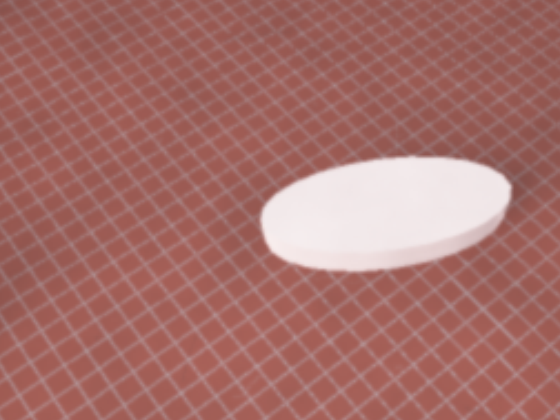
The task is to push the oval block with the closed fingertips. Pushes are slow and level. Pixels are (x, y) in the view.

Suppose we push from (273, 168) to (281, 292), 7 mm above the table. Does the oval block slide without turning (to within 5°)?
No
